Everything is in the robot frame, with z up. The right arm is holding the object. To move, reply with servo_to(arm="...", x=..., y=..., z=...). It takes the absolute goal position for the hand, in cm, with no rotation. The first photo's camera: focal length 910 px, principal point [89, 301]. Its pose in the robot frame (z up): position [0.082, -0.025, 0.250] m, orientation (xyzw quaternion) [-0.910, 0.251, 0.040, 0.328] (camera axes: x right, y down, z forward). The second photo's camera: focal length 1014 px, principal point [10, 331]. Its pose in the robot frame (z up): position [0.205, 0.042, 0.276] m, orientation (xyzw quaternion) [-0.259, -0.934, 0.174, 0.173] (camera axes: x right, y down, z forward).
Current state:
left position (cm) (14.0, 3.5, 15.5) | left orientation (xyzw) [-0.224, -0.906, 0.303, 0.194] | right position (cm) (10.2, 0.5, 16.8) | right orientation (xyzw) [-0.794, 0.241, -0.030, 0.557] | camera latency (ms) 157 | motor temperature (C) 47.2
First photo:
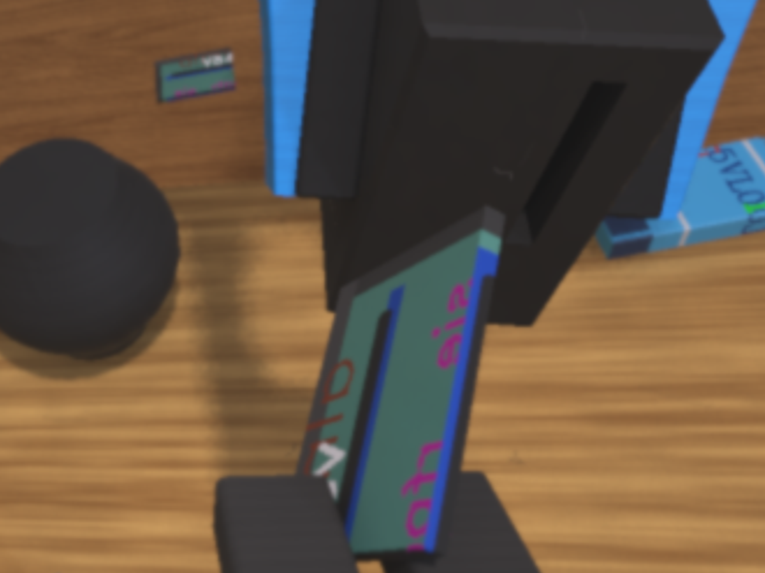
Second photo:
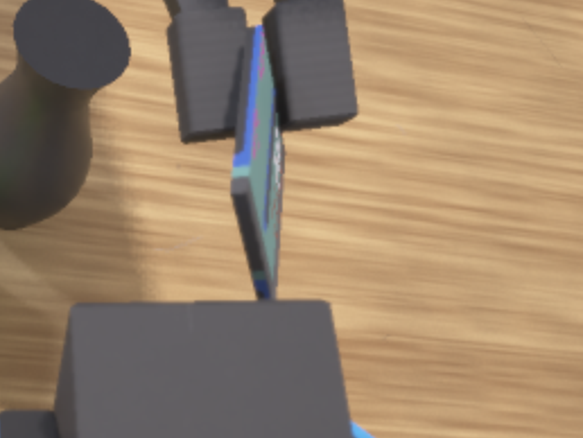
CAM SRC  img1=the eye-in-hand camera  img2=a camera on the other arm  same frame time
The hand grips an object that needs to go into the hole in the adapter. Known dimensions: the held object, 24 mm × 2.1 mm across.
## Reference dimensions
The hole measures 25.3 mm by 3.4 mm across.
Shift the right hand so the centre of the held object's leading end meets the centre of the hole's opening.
servo_to(arm="right", x=12.4, y=0.8, z=16.3)

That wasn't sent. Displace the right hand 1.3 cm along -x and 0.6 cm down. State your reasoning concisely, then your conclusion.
Now at (10.2, 0.5, 16.8)
Move by (-1.3, 0.0, -0.6)
x: 10.2 - 1.3 = 8.9
y: 0.5 + 0.0 = 0.5
z: 16.8 - 0.6 = 16.2
Answer: servo_to(arm="right", x=8.9, y=0.5, z=16.2)
